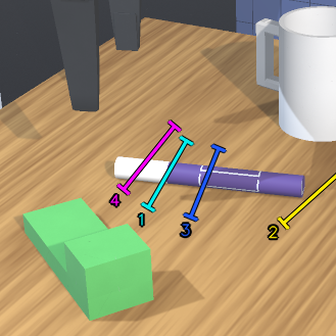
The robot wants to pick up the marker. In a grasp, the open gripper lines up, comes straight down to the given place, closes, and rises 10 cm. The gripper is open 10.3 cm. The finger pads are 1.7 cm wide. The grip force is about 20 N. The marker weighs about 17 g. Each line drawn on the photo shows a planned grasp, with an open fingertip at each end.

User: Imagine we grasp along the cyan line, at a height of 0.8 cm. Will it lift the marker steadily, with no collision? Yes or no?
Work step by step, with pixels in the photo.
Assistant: Open fingertips: (148, 207) and (186, 140)
Way in: clear.
The fingers overlap it by 0.8 cm from their tips.
Width at the pads: 1.5 cm
Once gripped, the pads press on it about 5° from head-on.
Weight: about 17 g
Center of mass: (207, 176), 3.0 cm horizontally from the middle of where it's gripped
The pads can hold that.
Answer: Yes
